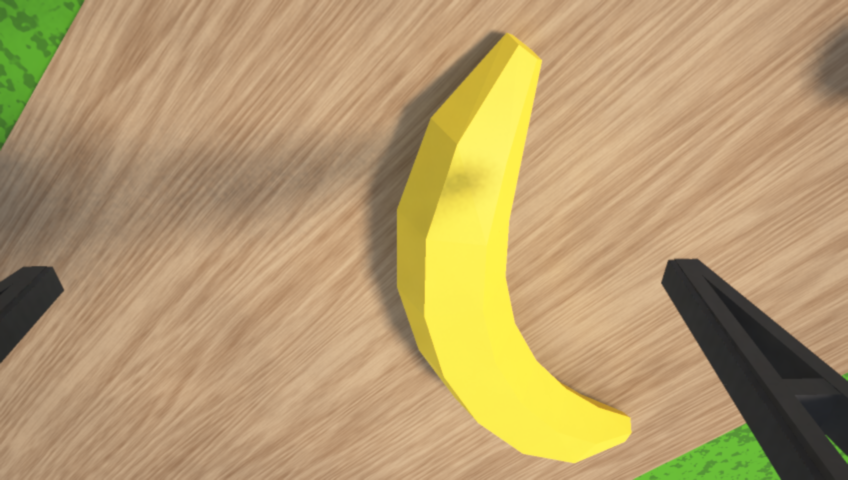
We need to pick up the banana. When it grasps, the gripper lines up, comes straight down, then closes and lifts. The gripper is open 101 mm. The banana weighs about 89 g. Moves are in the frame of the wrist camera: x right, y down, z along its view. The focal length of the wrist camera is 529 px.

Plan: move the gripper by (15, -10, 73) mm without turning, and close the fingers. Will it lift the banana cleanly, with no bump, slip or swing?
Yes

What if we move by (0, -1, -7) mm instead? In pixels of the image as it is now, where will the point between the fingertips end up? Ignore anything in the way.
(357, 268)

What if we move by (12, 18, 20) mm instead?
(430, 357)

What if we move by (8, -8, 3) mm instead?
(408, 229)

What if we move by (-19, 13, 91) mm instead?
(337, 296)

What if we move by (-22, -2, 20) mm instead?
(264, 258)

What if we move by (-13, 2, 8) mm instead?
(298, 280)

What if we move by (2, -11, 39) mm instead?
(388, 220)
